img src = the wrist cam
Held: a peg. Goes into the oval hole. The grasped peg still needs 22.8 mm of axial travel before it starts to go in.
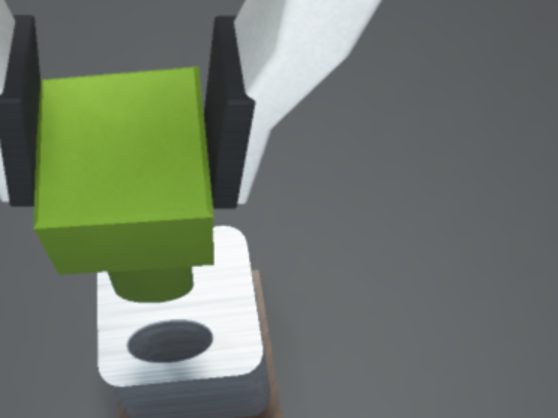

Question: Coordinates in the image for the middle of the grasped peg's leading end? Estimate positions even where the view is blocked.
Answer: (154, 288)

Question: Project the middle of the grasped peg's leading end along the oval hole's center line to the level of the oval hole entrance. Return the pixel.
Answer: (168, 322)

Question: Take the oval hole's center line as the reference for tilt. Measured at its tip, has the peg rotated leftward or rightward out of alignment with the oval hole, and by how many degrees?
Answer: Leftward, 3°

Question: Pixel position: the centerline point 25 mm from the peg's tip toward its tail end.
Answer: (146, 256)

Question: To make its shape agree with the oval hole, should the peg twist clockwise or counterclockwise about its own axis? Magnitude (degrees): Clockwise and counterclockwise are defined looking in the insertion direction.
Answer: 1° counterclockwise

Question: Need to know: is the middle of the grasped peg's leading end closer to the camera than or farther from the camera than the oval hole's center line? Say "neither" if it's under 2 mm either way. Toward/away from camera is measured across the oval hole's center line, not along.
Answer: Farther

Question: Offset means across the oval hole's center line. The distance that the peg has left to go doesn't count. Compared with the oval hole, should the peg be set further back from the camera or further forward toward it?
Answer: Further forward

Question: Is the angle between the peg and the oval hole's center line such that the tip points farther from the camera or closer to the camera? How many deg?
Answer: 9° farther

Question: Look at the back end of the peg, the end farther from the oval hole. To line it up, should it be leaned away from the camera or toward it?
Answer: Away

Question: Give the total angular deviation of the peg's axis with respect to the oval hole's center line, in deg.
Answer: 10
